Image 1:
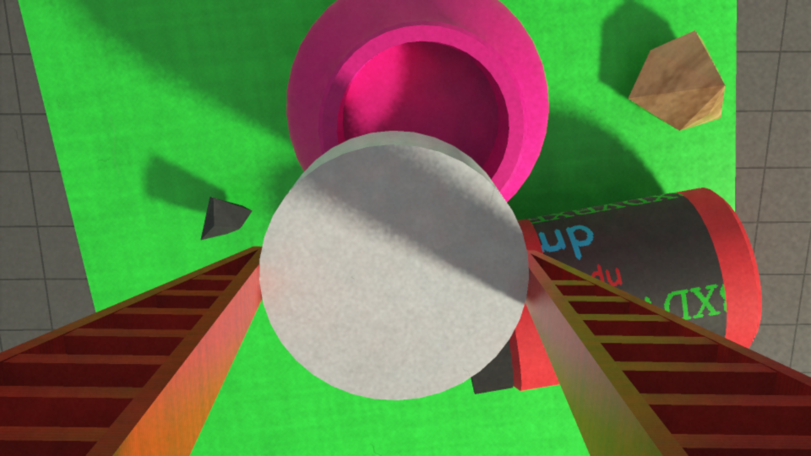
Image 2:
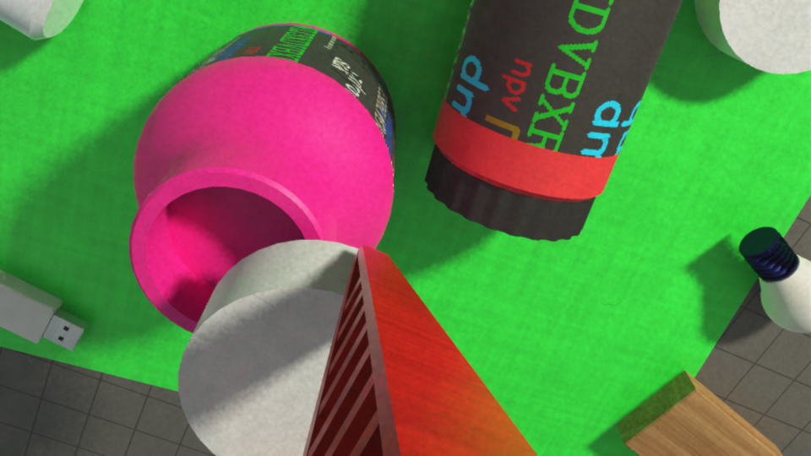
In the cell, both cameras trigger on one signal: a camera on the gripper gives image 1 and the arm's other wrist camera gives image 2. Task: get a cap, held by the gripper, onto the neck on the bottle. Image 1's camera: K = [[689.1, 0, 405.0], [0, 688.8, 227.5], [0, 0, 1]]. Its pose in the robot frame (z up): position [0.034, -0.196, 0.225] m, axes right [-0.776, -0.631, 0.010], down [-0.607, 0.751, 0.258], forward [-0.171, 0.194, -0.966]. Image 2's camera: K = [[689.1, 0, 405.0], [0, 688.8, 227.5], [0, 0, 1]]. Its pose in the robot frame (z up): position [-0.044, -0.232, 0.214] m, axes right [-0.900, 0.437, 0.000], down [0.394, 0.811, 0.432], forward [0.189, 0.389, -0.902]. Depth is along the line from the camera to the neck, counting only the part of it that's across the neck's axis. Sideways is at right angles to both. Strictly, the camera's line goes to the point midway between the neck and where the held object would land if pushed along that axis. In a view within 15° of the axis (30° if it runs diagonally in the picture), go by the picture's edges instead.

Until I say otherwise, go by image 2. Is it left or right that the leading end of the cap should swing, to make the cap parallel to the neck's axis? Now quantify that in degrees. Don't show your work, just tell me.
0.0°

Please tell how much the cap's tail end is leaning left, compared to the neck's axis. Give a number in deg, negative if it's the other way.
0.0

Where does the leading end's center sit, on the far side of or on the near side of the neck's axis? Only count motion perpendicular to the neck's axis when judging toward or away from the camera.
Far side

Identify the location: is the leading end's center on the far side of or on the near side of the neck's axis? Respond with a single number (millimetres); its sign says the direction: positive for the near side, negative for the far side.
-7.6
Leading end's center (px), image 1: (394, 247)
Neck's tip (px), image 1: (423, 130)
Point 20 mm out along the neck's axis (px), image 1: (427, 144)
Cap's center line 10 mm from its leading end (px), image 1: (394, 263)
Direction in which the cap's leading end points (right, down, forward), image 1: [-0.01, -0.26, 0.97]
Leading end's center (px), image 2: (316, 338)
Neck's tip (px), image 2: (229, 262)
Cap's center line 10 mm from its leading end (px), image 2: (310, 367)
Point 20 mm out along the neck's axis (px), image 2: (203, 315)
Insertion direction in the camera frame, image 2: [0.00, -0.43, 0.90]
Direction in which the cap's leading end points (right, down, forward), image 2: [0.00, -0.43, 0.90]
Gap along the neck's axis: 6.0 mm
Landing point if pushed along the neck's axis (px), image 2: (319, 322)
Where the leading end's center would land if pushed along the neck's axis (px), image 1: (395, 239)

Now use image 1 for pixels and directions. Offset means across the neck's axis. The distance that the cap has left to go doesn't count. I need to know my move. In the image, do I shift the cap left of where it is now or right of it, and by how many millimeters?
Right of it, 5.7 mm

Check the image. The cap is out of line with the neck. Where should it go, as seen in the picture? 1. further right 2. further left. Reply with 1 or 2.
1

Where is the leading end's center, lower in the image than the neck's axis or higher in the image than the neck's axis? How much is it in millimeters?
22.5 mm lower

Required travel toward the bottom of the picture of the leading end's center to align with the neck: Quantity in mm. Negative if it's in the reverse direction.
-22.5
